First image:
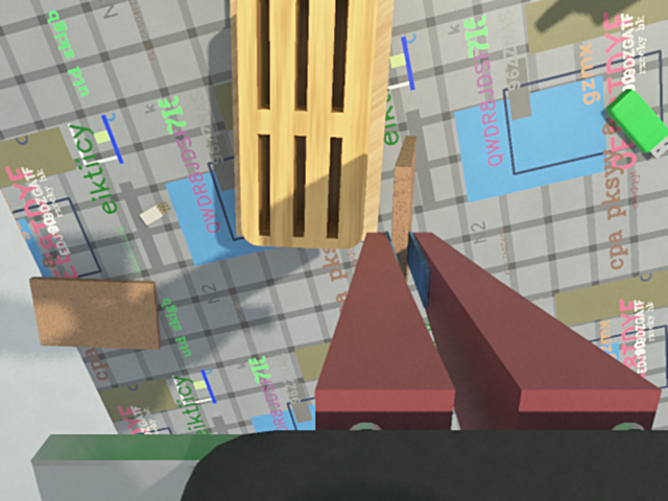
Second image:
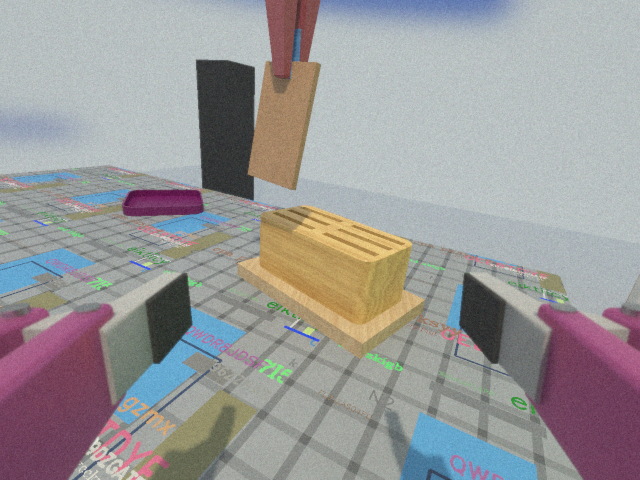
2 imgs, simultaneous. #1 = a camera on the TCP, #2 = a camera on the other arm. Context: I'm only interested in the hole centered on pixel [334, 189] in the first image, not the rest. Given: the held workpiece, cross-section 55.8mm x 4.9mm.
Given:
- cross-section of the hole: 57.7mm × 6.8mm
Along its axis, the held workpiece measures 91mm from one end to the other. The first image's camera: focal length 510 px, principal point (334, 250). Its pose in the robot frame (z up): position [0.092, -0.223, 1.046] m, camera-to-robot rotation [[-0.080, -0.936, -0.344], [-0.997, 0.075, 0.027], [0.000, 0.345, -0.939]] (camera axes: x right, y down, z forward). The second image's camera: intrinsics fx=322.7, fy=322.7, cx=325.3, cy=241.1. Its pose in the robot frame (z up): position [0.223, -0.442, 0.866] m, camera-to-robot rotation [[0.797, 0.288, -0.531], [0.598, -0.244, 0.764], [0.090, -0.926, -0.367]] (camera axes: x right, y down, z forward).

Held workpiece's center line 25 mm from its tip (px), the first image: (406, 207)
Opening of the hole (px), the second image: (293, 220)

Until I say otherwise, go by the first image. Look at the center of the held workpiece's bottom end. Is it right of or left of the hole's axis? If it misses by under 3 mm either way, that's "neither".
Right

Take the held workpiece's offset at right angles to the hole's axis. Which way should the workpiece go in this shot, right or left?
It should go left.

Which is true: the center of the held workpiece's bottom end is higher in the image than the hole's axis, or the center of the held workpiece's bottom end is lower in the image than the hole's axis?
Higher

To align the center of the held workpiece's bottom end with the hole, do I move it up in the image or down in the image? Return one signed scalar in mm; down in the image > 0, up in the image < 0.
+7

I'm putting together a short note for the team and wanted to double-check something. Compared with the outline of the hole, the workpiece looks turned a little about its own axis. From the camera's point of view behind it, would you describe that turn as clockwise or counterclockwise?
Counterclockwise
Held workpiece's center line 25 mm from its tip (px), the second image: (275, 151)
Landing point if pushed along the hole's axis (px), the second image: (269, 229)
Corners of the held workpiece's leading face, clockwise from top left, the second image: (247, 174), (252, 175), (295, 190), (291, 190)
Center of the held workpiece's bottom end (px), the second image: (270, 182)
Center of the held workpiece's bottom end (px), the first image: (408, 195)

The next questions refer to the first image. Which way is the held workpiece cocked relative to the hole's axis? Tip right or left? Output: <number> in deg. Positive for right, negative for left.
+10

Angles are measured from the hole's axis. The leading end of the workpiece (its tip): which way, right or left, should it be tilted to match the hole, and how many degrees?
Left, 10°
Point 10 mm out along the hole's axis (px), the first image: (334, 193)
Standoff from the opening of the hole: 42 mm
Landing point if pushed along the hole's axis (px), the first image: (397, 177)
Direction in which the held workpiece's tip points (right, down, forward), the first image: [0.17, -0.31, 0.94]
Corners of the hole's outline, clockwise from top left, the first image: (330, 136), (342, 137), (338, 238), (326, 238)

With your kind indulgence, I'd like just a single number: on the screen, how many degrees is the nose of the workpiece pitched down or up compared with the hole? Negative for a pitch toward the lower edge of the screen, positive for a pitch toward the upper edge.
-2°

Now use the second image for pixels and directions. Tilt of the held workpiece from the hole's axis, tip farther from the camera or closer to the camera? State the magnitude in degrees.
5° closer
